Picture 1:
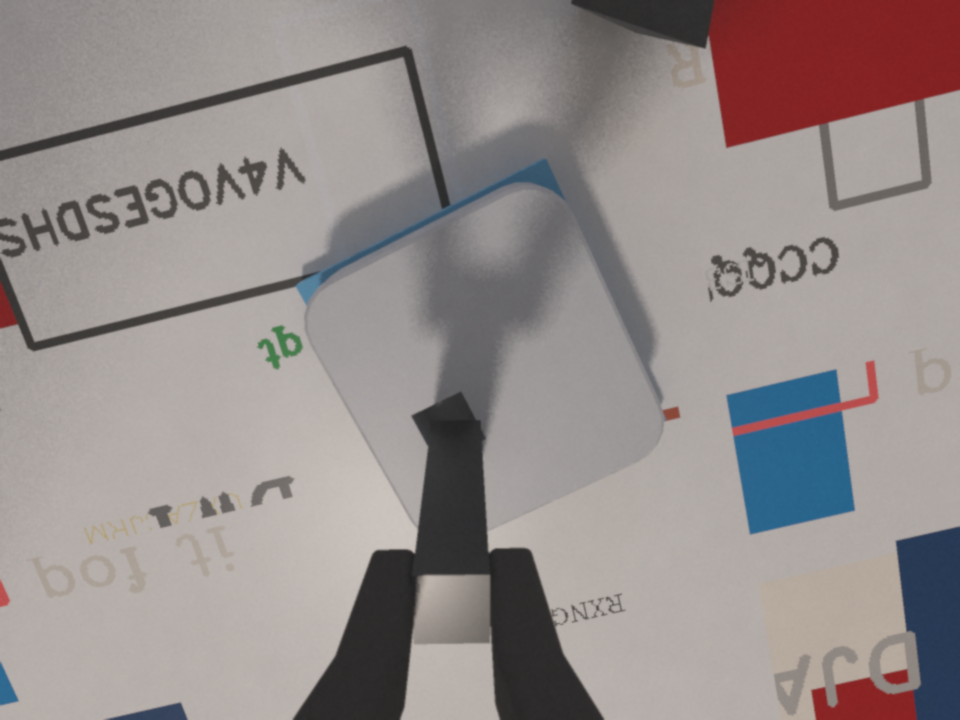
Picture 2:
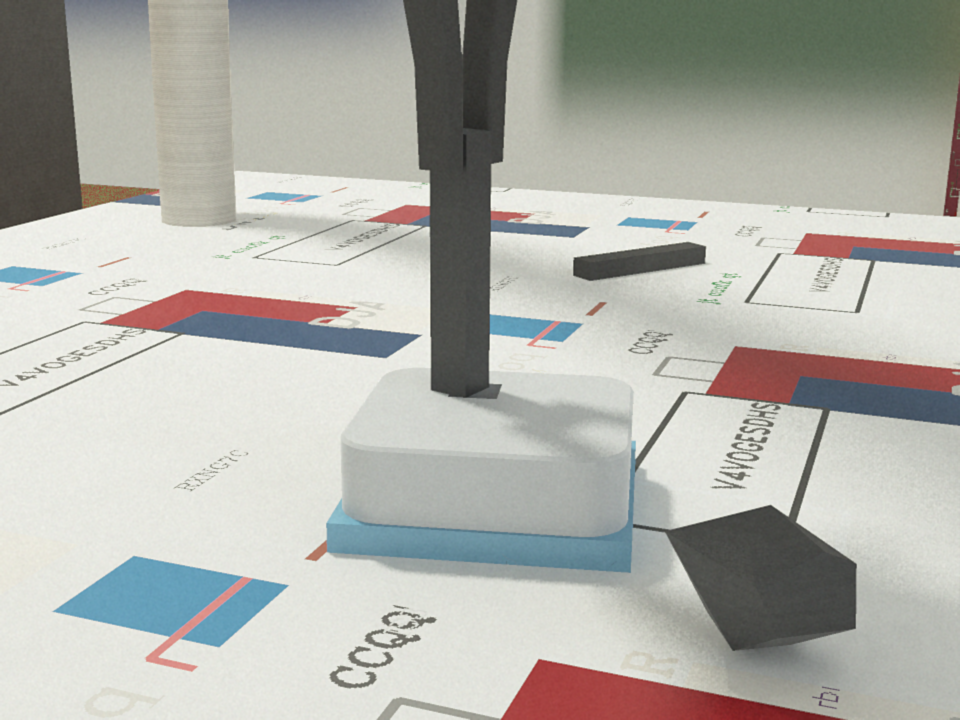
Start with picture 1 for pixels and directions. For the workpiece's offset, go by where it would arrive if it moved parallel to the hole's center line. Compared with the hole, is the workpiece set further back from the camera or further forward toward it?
Further back

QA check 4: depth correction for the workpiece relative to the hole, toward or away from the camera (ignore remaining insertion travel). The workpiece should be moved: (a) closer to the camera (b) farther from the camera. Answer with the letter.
a

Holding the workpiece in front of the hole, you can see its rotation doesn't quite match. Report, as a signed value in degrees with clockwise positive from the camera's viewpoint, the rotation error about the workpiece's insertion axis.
+26 degrees

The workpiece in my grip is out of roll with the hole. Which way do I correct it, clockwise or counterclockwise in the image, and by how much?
Counterclockwise, by 26°.

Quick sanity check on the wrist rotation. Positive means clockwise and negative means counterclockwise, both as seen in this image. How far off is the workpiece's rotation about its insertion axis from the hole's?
26°

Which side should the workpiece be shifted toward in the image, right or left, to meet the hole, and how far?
Left, 2.1 mm

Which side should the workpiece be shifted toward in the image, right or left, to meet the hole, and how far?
Left, 2.1 mm

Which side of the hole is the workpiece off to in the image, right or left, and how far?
Right, 2.1 mm
